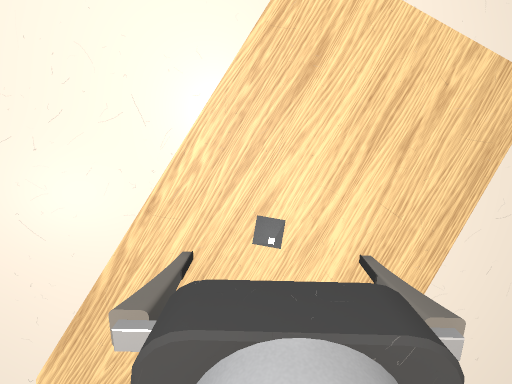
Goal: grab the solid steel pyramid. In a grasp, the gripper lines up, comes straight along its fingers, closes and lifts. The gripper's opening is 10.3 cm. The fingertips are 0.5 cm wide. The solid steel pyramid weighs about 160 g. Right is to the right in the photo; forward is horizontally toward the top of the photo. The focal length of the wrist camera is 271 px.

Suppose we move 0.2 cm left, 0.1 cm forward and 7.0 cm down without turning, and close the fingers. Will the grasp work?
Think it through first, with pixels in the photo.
Open fingertips: (210, 238) and (327, 241)
Their height above the table: 3.1 cm
Way in: clear.
The fingers overlap it by 1.8 cm from their tips.
Width at the pads: 1.7 cm
Once gripped, the pads press on it about 15° from head-on.
Weight: about 160 g
Center of mass: (269, 234)
The pads can hold that.
Answer: Yes

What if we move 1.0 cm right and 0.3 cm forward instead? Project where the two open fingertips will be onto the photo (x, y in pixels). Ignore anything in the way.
(208, 250) and (374, 253)

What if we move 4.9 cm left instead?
(115, 254) and (279, 258)

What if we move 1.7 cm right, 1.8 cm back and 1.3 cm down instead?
(223, 277) and (378, 281)

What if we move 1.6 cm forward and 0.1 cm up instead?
(193, 230) and (359, 233)

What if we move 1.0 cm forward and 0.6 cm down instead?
(196, 237) and (355, 240)

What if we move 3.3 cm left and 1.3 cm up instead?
(130, 259) and (309, 263)

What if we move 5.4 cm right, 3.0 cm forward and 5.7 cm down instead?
(275, 205) and (399, 208)

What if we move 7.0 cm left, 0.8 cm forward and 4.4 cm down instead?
(119, 234) and (249, 236)
